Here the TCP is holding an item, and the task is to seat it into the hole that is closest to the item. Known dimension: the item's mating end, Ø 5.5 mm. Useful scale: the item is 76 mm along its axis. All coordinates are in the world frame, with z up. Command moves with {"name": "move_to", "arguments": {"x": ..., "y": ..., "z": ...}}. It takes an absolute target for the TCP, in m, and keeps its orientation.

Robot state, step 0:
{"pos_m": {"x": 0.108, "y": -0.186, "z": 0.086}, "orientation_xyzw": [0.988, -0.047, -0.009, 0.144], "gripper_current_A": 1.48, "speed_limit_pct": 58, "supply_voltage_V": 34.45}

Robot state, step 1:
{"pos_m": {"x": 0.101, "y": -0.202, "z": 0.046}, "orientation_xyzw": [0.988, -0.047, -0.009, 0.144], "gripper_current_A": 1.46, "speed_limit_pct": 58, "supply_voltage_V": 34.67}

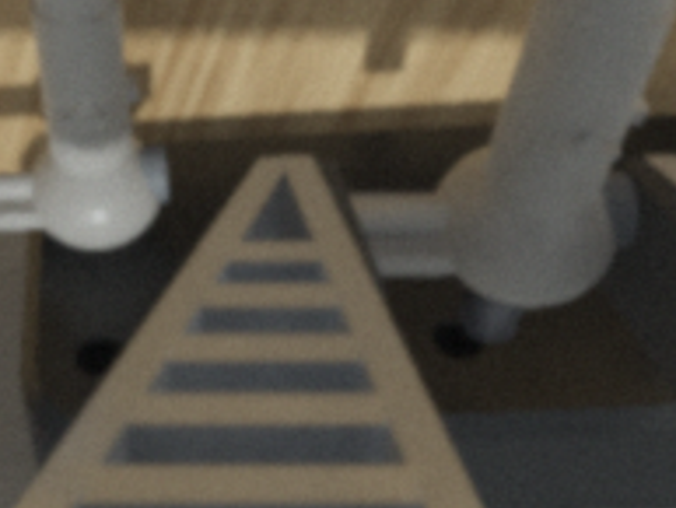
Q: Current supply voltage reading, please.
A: 34.67 V
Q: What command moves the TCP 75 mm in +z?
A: {"name": "move_to", "arguments": {"x": 0.101, "y": -0.202, "z": 0.121}}
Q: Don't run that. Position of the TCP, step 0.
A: {"x": 0.108, "y": -0.186, "z": 0.086}
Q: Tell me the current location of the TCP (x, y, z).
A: {"x": 0.101, "y": -0.202, "z": 0.046}
